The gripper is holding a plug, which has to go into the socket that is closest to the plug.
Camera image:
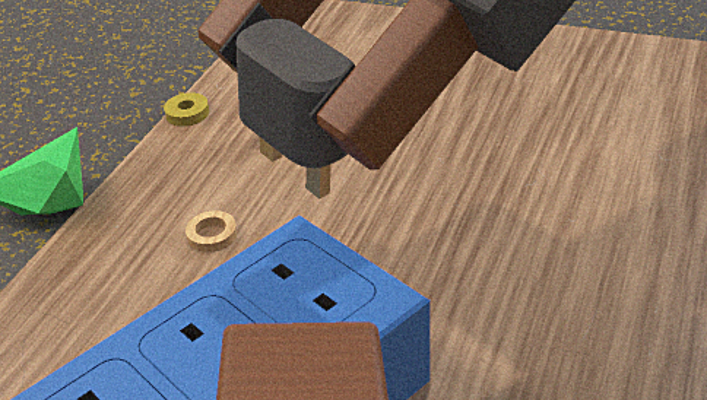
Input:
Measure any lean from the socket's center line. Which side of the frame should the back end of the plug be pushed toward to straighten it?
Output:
Left
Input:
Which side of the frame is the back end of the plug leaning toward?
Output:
Right
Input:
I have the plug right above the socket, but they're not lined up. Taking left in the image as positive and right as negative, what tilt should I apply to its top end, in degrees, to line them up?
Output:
6°
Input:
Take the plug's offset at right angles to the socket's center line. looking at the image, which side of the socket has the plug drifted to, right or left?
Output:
right
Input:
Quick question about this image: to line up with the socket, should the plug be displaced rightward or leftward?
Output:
It should be displaced leftward.
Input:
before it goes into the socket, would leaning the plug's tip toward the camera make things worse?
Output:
no
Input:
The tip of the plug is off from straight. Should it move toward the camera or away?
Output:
toward
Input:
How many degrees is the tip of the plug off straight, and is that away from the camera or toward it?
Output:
4°, away from the camera
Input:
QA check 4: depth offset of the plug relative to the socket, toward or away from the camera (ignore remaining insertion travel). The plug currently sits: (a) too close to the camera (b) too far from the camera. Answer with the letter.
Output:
a
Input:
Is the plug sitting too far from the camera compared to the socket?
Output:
No
